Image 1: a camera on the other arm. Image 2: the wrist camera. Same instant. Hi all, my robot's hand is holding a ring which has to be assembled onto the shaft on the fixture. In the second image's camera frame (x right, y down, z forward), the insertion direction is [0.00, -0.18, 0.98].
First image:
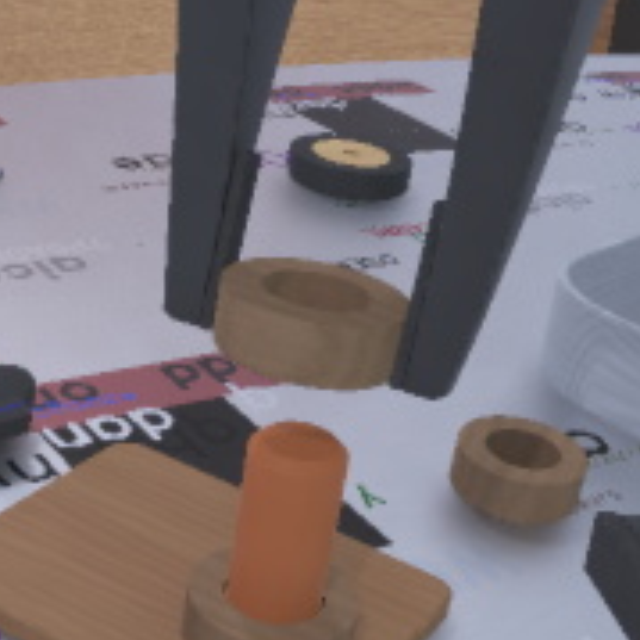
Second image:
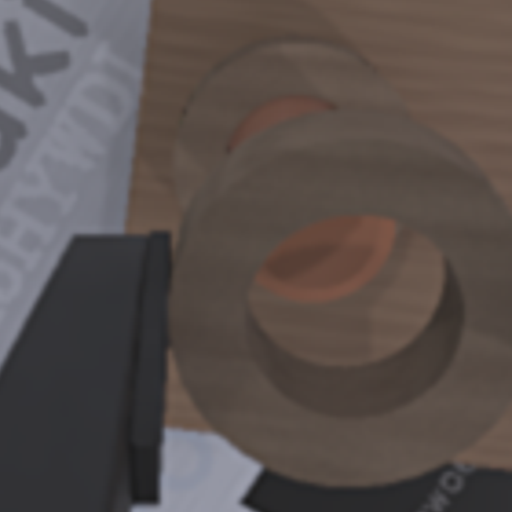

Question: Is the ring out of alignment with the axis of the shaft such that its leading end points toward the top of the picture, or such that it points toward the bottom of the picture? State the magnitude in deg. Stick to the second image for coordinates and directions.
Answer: 5 degrees up
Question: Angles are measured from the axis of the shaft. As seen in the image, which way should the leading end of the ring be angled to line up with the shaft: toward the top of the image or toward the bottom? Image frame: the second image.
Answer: bottom
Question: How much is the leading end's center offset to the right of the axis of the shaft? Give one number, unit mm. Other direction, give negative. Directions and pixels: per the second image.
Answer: +1.6
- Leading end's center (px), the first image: (306, 350)
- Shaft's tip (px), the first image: (300, 440)
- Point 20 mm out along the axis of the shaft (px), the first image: (317, 336)
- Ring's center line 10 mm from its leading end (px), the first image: (316, 295)
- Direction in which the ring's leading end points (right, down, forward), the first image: [-0.09, 0.90, 0.43]
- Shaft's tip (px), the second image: (314, 226)
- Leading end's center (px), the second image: (344, 274)
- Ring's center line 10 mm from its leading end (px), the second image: (353, 315)
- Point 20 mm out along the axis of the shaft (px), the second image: (330, 279)
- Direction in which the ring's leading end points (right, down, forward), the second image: [0.00, -0.26, 0.96]
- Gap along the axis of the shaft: 16.5 mm
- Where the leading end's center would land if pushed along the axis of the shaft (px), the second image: (329, 231)
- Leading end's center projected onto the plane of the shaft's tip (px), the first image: (293, 436)
